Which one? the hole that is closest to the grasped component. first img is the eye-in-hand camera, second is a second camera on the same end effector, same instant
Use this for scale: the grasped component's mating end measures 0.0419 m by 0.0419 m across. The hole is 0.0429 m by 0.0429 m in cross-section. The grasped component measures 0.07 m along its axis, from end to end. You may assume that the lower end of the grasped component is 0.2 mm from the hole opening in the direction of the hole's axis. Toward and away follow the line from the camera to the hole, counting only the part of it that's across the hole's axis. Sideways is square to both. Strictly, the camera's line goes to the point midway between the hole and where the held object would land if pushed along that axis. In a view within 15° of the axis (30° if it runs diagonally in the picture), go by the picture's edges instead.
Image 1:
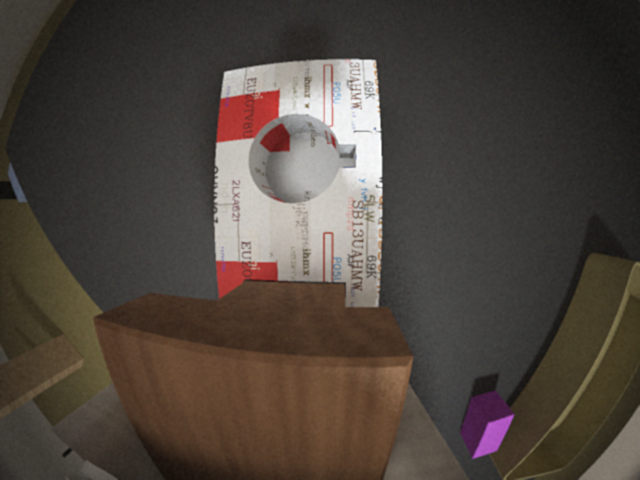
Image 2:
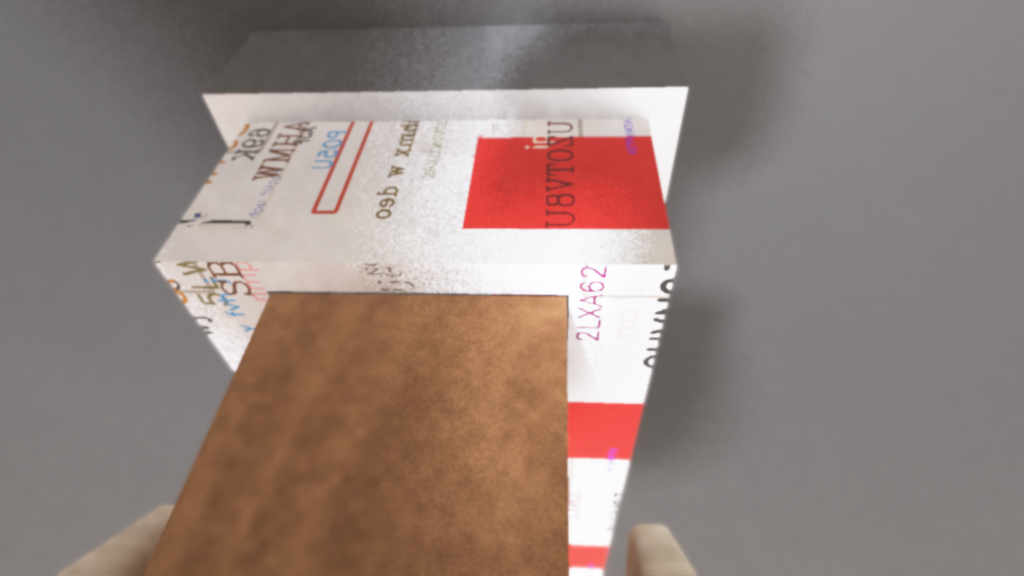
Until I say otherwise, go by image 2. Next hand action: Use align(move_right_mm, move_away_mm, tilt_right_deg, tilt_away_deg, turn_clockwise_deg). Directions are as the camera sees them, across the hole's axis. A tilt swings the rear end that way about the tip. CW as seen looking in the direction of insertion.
align(0.0, 0.2, 0, 0, 0)

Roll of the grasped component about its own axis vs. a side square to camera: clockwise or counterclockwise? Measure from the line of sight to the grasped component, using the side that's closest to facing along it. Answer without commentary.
counterclockwise

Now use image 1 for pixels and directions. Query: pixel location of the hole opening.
(294, 328)

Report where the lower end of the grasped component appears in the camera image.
(294, 329)

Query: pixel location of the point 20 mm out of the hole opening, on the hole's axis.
(285, 351)

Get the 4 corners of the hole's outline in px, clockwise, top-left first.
(244, 278), (346, 282), (343, 370), (252, 364)

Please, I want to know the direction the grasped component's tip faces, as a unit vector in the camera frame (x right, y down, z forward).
[0.07, -0.12, 0.99]

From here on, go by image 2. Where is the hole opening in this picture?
(437, 377)

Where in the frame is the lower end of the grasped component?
(437, 377)

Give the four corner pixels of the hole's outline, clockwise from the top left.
(266, 290), (569, 294), (563, 440), (346, 434)

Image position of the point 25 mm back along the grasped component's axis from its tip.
(411, 532)

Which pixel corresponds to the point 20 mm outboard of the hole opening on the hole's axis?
(417, 495)

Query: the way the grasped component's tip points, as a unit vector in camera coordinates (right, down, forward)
[0.06, -0.74, 0.67]

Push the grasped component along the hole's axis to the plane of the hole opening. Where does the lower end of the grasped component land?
(437, 376)

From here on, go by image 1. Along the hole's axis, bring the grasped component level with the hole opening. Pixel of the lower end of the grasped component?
(294, 328)
